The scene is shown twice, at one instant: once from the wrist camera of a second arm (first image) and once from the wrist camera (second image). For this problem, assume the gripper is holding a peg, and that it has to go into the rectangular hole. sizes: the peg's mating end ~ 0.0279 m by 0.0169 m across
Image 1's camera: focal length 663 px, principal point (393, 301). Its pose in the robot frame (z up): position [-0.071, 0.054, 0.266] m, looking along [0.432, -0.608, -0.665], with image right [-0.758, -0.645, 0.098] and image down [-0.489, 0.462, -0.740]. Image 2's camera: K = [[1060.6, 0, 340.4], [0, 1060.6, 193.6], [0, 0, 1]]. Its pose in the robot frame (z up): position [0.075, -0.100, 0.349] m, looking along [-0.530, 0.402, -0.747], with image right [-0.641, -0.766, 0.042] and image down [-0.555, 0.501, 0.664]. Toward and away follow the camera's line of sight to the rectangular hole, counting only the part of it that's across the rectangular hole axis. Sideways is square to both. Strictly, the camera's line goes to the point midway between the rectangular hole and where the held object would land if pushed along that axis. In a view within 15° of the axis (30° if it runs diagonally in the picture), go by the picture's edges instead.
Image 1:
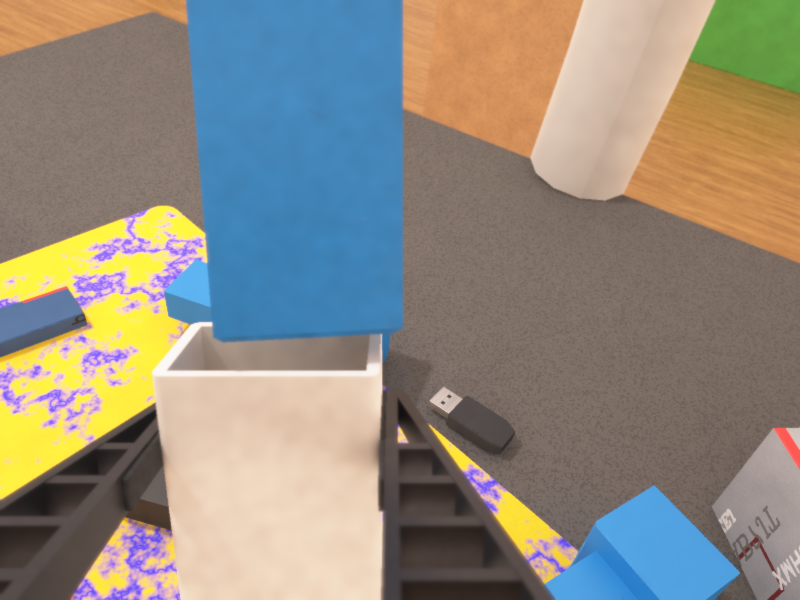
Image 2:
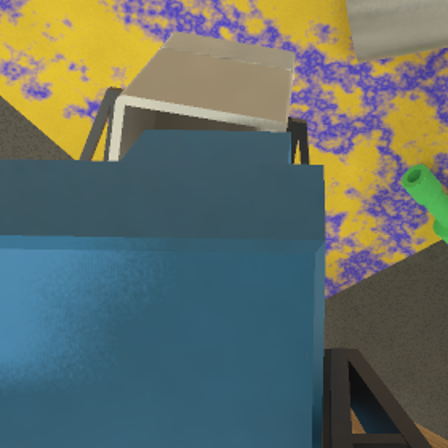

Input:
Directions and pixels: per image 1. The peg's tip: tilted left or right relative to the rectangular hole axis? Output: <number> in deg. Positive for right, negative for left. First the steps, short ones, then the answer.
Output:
Tip at (308, 323)
30 mm back along its center line: (300, 131)
If it were straight, that would be at (300, 131)
The difference has a component of 0.8 px right
At about 6.82 px/mm, that's 0.8 / 6.82 = 0.1 mm
Its rear end leans asin(0.1 / 30) = 0° that way
Answer: 0

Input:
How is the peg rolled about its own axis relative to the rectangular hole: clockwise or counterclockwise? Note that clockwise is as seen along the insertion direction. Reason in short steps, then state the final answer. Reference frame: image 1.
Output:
Across its tip, its midline runs from (227, 327) to (387, 319)
Matched to the rectangular hole, that would run from (229, 323) to (387, 323)
So it's rolled about 9° counterclockwise
Answer: Counterclockwise

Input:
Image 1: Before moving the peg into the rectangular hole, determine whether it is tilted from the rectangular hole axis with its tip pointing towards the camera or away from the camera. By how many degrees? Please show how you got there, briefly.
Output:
If it were straight, the peg would be seen about 70° from end-on
It's seen about 73° from end-on
Its rear end leans 73 - 70 = 3° away from the camera, so its tip points towards the camera
Answer: Towards, 3°

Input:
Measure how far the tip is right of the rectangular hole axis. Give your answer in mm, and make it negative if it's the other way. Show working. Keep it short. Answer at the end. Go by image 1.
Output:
Tip at (308, 323), rectangular hole at (276, 346)
Gap along the axis ≈ 3.9 mm
Pushed straight in, it lands at (309, 345)
Its miss has a component of 32.6 px right
Scale that way ≈ 6.22 px/mm
Offset = 32.6 / 6.22 = 5.2 mm
Answer: +5.2

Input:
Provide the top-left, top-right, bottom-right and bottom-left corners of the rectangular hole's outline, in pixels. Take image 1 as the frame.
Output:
(200, 326), (370, 326), (366, 370), (165, 370)

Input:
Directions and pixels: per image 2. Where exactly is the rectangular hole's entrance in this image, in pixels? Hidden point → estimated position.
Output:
(194, 163)

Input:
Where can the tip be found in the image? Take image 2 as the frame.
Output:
(219, 172)

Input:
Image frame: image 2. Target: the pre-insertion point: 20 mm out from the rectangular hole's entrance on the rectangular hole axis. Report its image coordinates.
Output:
(181, 193)

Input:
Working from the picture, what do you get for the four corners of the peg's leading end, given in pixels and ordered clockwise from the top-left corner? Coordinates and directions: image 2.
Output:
(152, 134), (285, 136), (284, 209), (154, 206)

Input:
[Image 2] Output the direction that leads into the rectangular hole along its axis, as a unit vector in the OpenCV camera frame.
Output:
[-0.02, -0.30, 0.95]

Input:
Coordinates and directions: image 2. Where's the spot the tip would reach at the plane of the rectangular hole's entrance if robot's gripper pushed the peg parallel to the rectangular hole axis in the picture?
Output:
(221, 166)
